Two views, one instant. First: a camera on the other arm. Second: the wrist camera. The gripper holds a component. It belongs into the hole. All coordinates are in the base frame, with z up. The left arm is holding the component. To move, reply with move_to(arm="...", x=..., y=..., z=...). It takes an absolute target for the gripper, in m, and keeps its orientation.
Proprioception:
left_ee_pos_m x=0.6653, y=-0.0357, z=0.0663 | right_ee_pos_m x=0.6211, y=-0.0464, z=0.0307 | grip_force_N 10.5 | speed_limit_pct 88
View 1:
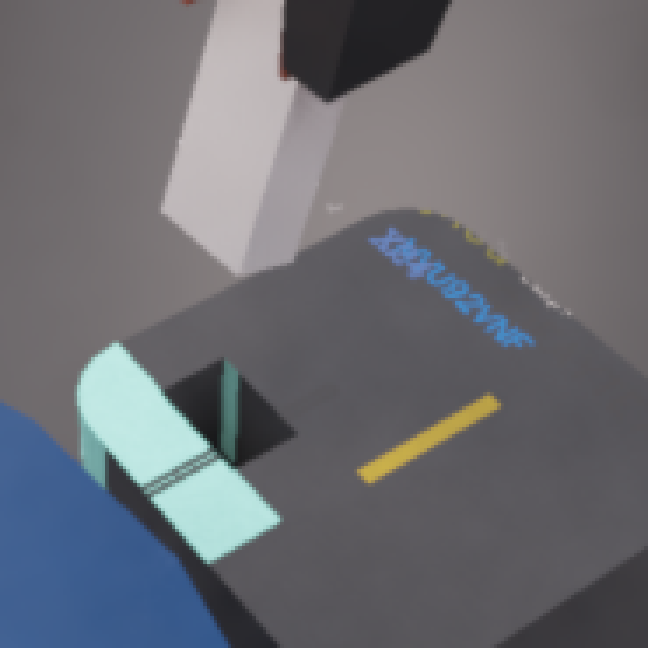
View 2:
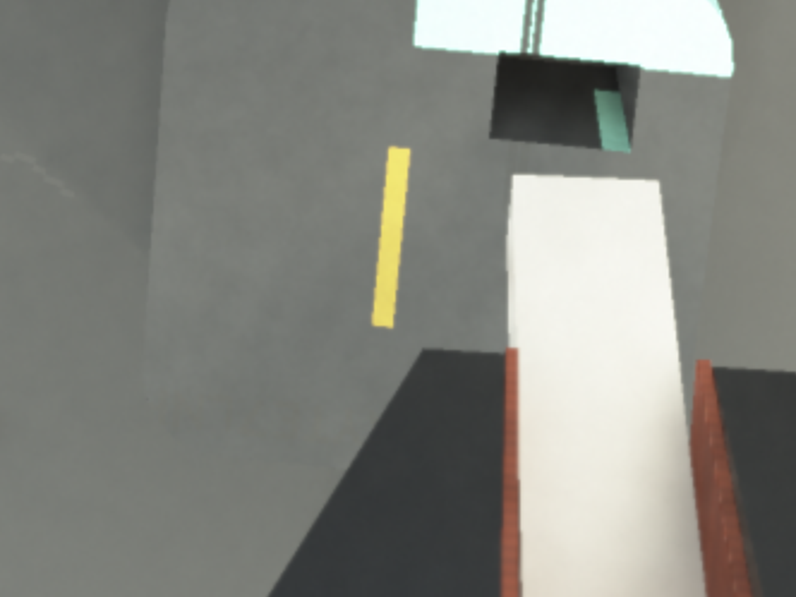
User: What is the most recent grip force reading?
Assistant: 10.5 N
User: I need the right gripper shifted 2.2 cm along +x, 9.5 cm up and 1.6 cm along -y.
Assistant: move_to(arm="right", x=0.6431, y=-0.0624, z=0.1257)
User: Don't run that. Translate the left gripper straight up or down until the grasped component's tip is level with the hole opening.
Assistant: move_to(arm="left", x=0.6653, y=-0.0357, z=0.0431)
